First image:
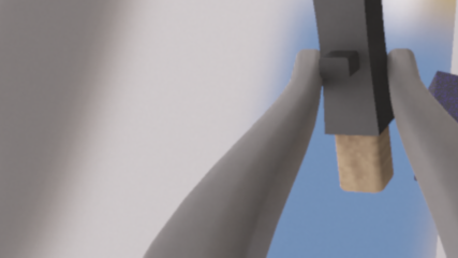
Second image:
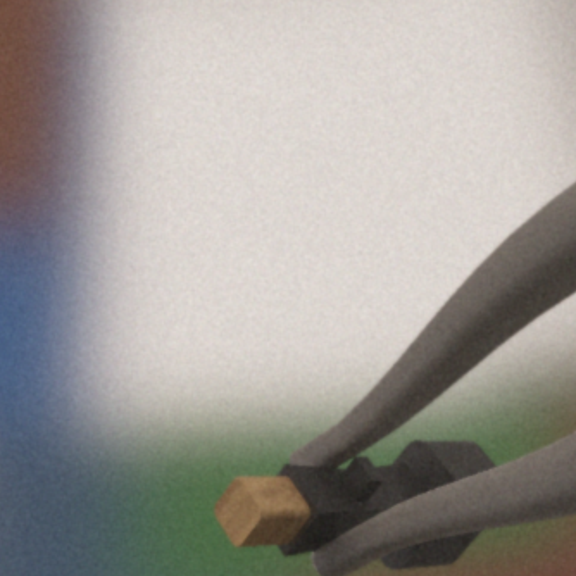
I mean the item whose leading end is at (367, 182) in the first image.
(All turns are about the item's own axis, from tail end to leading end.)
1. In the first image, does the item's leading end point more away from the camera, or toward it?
Away
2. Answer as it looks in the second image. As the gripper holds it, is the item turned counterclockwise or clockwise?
Counterclockwise
